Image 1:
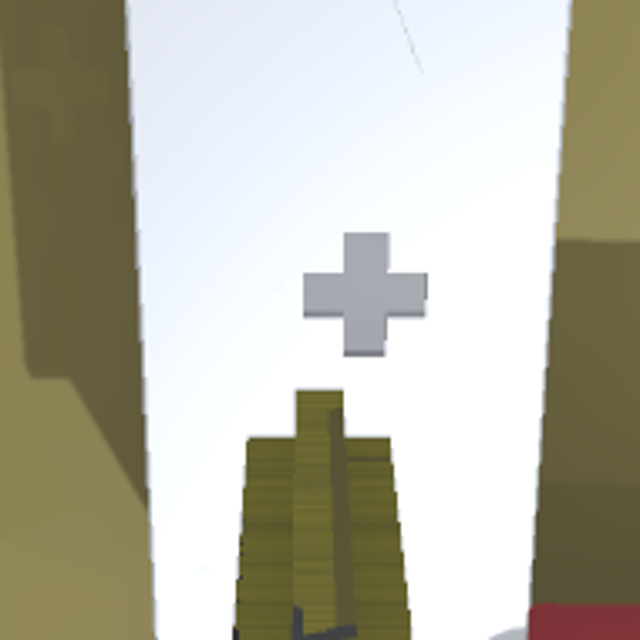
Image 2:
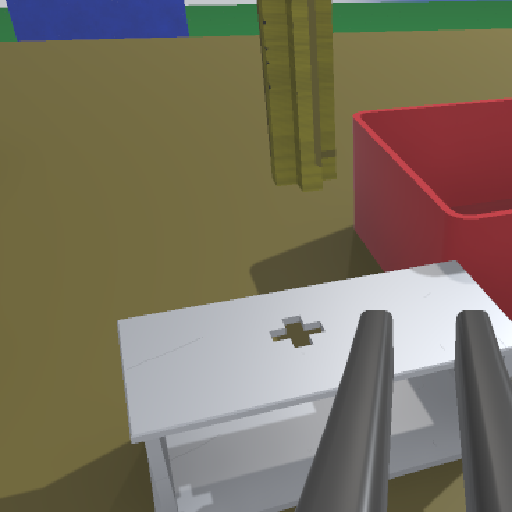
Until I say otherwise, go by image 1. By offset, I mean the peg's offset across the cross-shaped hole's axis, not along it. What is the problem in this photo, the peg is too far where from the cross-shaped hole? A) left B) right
A
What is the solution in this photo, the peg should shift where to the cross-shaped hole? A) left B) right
B
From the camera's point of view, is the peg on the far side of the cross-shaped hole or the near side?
The far side
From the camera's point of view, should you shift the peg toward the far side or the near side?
The near side
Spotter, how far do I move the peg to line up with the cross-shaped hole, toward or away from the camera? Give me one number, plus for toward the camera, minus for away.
+2 mm
